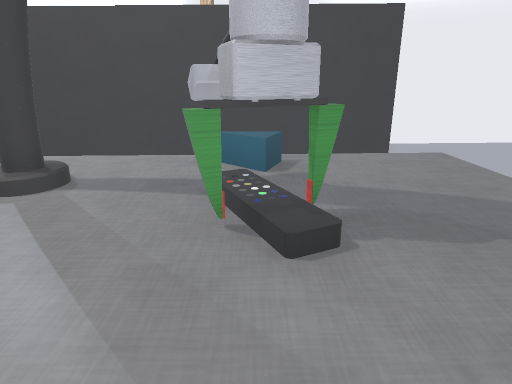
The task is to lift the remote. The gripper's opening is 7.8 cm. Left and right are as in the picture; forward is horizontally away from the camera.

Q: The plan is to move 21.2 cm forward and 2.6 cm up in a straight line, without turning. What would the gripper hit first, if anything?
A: The remote
